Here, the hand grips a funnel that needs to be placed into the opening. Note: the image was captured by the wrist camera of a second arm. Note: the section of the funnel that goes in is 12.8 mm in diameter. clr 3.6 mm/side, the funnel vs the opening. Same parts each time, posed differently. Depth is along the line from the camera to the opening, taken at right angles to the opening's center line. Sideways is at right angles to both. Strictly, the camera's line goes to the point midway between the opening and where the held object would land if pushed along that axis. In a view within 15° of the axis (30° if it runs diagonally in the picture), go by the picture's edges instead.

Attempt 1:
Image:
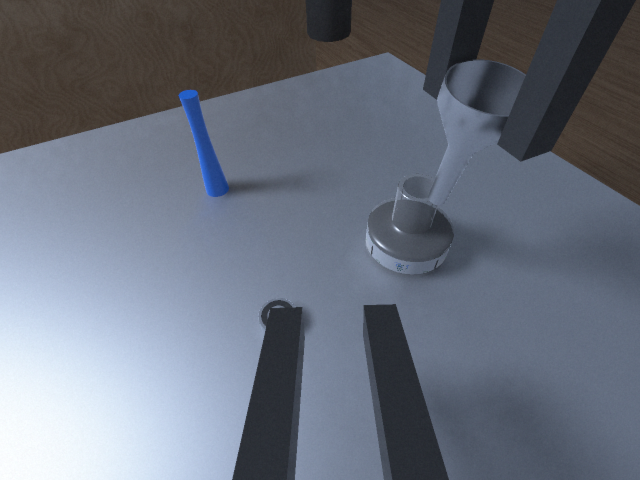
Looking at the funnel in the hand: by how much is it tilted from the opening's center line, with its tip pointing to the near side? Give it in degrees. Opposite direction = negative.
-6
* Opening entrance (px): (420, 187)

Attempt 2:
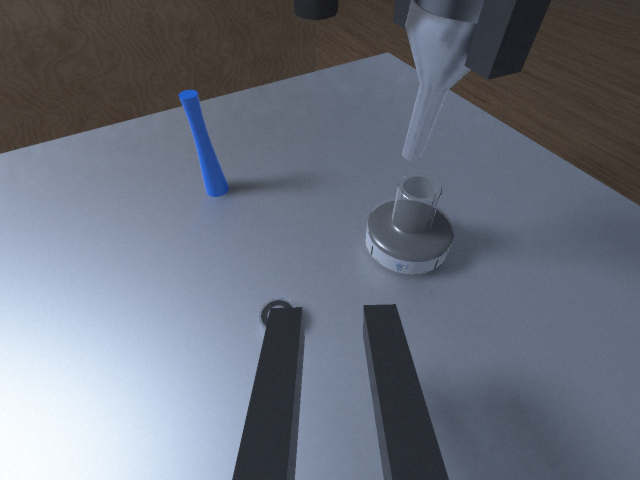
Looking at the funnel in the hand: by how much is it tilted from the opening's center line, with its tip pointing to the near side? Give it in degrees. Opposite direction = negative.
0
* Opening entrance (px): (420, 187)

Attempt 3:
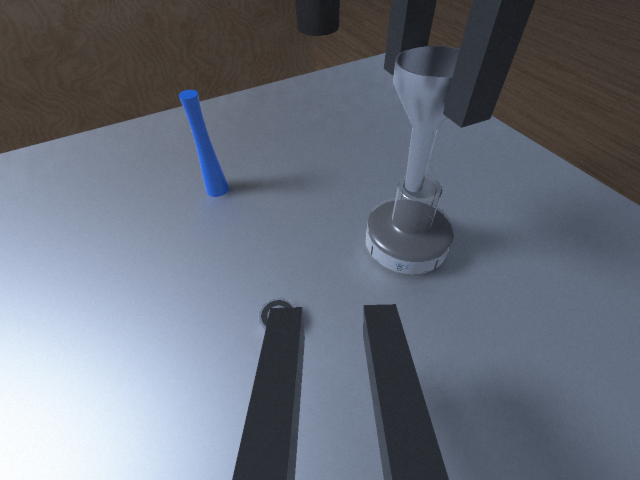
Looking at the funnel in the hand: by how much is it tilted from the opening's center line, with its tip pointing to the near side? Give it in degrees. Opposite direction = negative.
3
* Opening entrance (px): (420, 187)

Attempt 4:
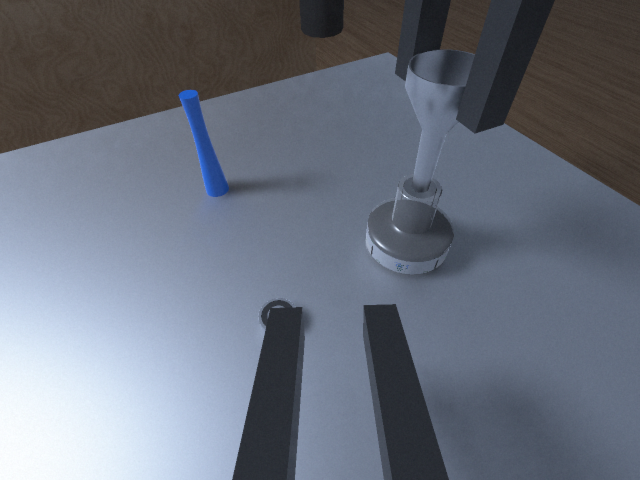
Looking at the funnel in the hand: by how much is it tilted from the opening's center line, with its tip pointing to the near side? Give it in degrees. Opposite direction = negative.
0
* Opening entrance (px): (420, 187)

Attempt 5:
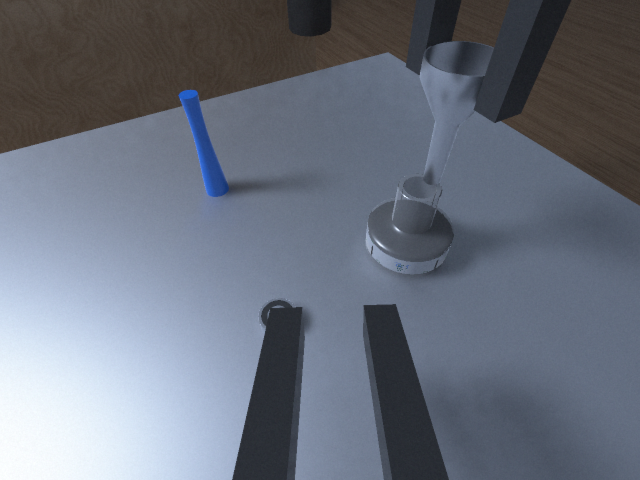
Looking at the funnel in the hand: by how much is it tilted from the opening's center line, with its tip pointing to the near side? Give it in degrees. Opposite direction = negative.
0
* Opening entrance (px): (420, 187)

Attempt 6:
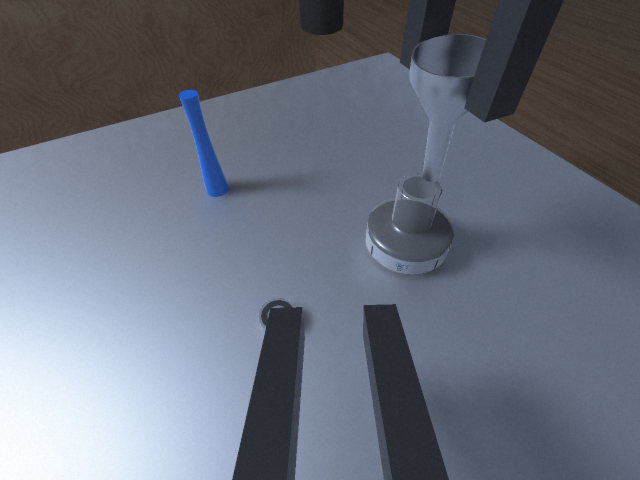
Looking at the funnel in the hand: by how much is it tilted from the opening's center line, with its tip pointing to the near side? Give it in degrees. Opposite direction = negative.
-5
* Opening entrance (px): (420, 187)

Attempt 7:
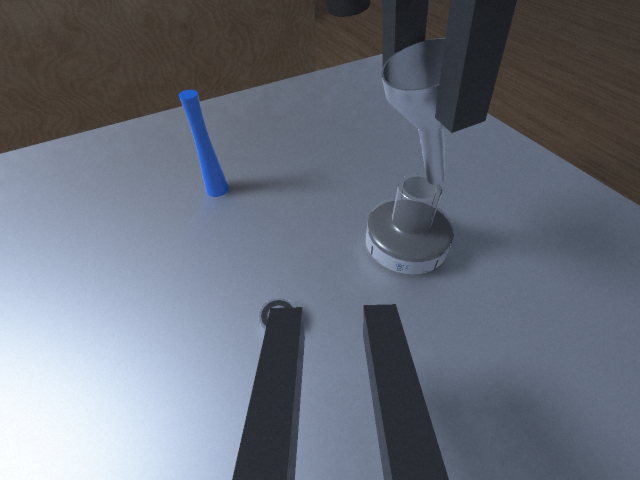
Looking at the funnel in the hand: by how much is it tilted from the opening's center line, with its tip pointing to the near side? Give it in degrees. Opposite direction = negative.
-10
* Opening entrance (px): (420, 187)

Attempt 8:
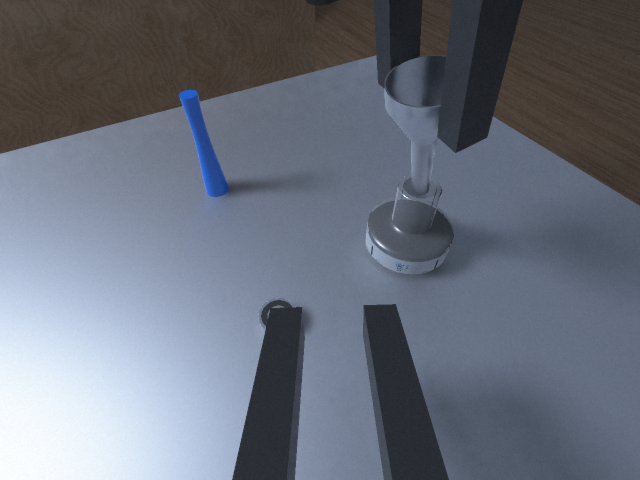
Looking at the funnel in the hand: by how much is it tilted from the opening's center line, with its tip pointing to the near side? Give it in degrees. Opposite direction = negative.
-10
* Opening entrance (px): (420, 187)
